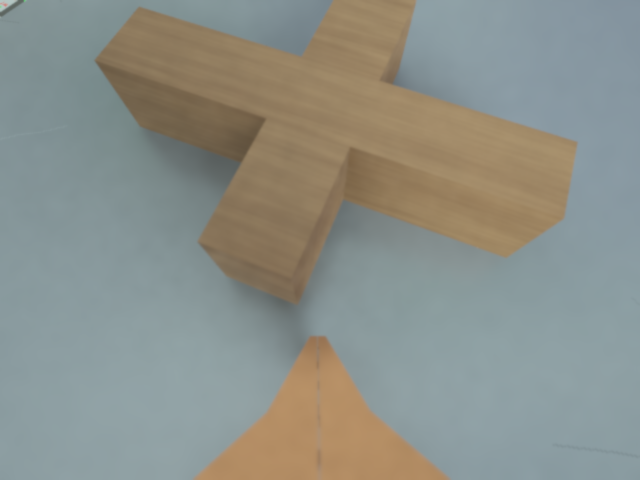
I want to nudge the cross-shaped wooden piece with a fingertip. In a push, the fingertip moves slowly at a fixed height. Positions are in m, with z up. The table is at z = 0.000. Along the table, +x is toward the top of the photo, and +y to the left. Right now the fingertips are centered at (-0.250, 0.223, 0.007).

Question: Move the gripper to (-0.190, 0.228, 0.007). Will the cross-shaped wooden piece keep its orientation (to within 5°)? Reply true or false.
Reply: false

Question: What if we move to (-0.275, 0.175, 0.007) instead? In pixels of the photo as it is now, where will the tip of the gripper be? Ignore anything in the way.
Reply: (487, 451)

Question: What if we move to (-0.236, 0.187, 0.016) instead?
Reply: (439, 307)

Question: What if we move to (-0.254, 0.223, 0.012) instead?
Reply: (318, 373)
